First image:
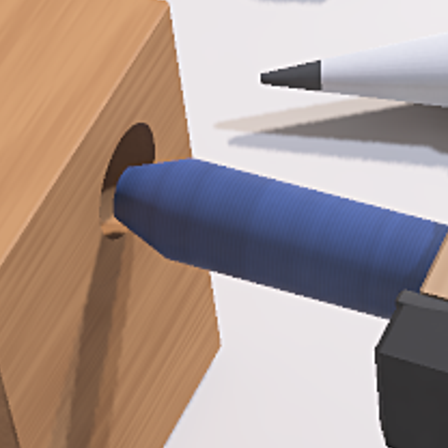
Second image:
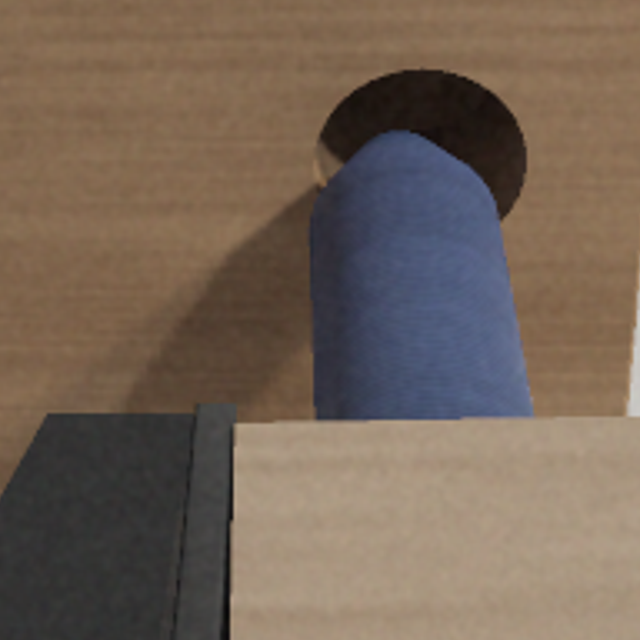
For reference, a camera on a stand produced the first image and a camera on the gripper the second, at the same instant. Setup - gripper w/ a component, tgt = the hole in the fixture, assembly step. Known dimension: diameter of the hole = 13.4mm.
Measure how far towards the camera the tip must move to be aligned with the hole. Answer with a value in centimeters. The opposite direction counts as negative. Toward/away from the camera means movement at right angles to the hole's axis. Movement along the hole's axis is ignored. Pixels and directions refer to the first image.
0.0
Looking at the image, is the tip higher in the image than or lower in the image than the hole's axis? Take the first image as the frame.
lower
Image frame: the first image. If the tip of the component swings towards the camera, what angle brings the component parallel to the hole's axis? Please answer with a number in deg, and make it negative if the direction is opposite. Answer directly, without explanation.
-1
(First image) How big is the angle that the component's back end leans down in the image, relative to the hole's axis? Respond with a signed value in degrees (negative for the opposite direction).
-1
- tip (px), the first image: [124, 193]
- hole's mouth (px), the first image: [127, 181]
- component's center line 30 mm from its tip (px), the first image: [379, 262]
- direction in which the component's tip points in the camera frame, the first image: [-0.93, -0.26, 0.27]
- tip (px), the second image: [398, 173]
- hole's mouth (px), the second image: [420, 165]
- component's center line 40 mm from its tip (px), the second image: [442, 598]
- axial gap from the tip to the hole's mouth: 0.0 cm
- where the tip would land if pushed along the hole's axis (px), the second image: [397, 171]
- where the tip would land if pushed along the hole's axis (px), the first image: [122, 192]
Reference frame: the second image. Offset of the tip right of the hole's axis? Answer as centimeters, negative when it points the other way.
-0.1
